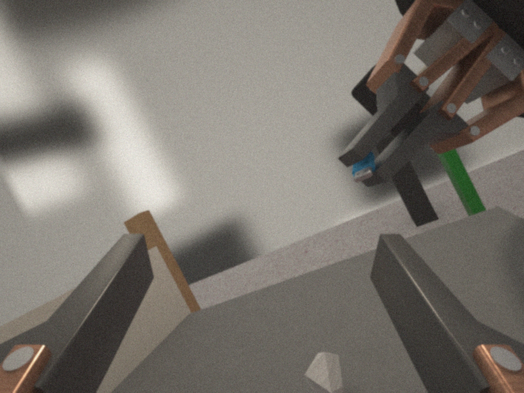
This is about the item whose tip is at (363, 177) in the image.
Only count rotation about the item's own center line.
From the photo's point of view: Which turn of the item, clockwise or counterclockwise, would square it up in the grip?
Counterclockwise

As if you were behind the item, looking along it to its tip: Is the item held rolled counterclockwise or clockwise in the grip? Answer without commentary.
Counterclockwise

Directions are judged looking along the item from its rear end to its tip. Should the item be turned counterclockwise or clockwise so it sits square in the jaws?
Clockwise
